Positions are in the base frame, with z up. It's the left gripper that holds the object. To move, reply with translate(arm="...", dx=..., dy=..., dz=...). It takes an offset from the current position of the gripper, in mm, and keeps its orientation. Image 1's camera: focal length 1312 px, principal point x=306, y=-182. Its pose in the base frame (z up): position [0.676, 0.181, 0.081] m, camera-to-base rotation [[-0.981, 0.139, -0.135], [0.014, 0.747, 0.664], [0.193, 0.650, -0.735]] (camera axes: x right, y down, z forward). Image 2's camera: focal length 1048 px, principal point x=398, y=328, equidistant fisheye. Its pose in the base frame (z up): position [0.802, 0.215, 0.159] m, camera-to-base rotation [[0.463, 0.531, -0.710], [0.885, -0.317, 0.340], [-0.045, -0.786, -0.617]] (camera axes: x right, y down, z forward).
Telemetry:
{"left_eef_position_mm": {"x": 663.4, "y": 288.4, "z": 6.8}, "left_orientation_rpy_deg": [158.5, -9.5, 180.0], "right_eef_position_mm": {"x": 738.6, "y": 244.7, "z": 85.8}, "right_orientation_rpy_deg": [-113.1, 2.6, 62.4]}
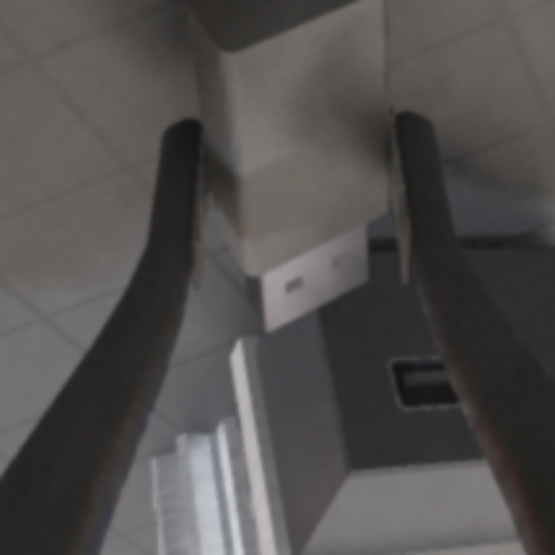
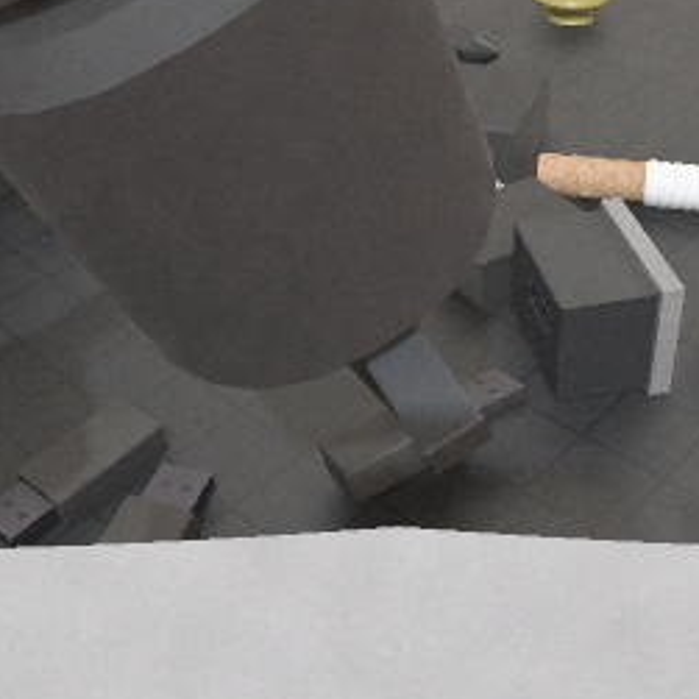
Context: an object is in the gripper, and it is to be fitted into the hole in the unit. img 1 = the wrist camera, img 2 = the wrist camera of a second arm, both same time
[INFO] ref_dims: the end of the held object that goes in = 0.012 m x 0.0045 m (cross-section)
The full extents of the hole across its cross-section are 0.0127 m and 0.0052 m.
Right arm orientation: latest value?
[-113.1, 2.6, 62.4]
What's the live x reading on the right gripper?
738.6
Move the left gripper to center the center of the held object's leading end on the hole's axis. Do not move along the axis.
translate(arm="left", dx=-17.8, dy=5.2, dz=4.8)
